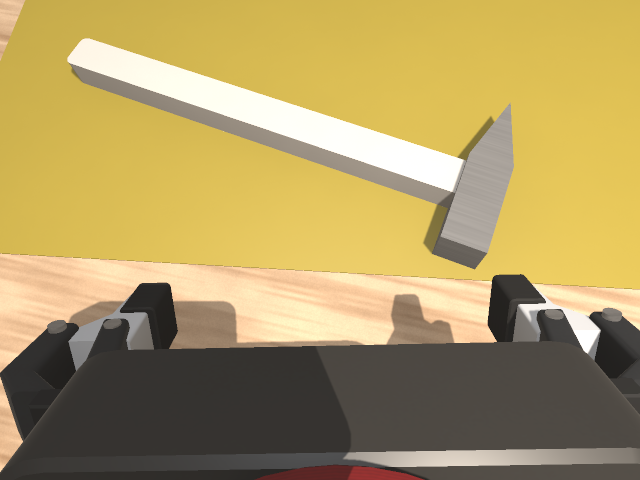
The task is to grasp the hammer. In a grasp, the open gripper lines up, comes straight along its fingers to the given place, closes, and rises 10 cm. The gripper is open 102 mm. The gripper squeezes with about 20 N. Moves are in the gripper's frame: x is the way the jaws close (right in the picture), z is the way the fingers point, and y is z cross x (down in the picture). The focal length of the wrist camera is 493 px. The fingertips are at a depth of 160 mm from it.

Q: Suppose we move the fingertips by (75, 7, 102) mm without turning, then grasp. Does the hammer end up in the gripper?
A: Yes.

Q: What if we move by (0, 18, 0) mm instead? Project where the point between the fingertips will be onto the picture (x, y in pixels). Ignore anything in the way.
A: (332, 350)

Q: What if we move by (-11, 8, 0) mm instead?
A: (297, 325)
